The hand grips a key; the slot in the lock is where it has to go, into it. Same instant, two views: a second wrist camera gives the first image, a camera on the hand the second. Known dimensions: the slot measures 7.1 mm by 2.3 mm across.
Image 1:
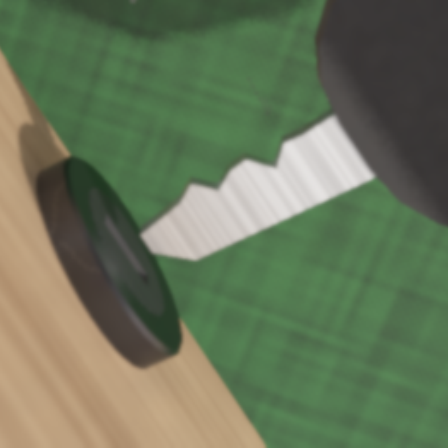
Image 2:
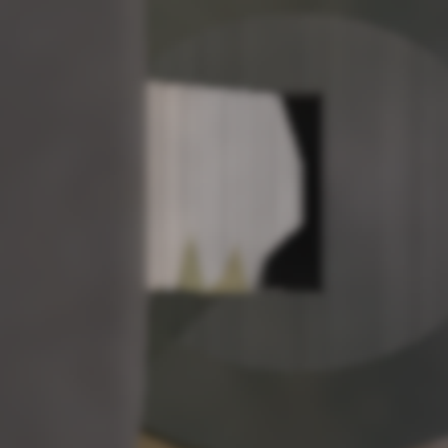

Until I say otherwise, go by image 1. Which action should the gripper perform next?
It's lined up and straight, so slide it straight in.
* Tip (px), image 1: (146,239)
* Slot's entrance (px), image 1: (126,250)
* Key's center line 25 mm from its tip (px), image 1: (408,114)
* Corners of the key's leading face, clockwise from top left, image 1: (140,226), (152,243), (152,252), (140,235)
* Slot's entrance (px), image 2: (286,192)
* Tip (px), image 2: (268,193)
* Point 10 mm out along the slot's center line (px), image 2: (207,192)
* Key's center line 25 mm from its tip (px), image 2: (39,194)
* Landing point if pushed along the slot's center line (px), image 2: (284,193)
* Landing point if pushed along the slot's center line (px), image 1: (125,249)

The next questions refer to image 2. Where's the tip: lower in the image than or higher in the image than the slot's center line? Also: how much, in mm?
0 mm

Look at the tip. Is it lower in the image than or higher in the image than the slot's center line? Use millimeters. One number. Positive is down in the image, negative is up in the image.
0
